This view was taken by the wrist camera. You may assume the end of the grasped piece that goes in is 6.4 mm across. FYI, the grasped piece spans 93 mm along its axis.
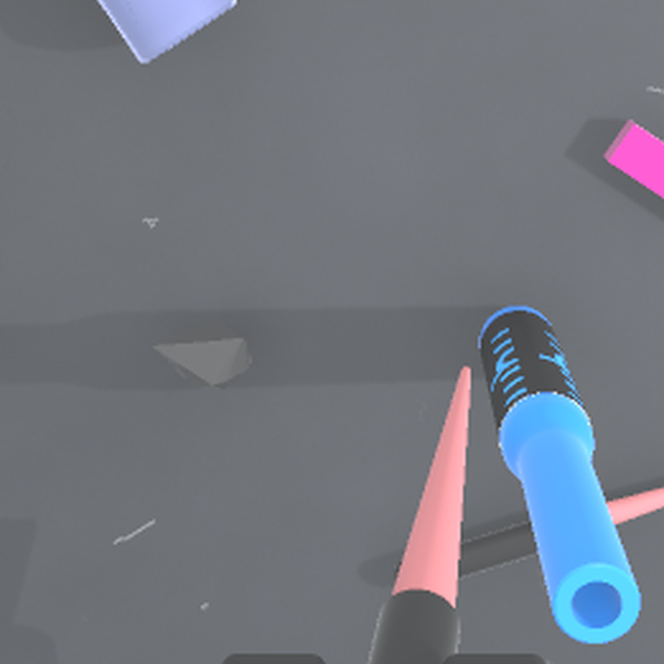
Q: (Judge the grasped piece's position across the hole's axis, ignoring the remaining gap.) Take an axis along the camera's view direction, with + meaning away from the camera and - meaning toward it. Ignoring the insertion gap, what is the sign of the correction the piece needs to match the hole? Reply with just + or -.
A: +
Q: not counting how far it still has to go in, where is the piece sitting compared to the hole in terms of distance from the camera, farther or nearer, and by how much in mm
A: nearer, 41.4 mm
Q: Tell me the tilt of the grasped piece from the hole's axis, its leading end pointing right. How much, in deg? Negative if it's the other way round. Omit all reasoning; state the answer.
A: 9
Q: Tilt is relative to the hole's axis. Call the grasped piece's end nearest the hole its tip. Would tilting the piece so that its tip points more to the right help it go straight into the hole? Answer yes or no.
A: no
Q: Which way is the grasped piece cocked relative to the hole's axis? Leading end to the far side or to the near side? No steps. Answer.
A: Near side
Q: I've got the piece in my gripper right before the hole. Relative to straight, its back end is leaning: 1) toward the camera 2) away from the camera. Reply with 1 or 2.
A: 2
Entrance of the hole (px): [596, 605]
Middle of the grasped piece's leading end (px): [466, 371]
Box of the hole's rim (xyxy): [570, 581, 622, 628]
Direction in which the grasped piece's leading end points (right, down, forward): [0.13, -0.37, 0.92]
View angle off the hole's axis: 28°
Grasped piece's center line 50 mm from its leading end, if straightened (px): [494, 534]
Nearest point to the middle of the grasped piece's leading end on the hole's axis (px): [606, 638]
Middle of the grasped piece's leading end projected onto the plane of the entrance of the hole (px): [462, 348]
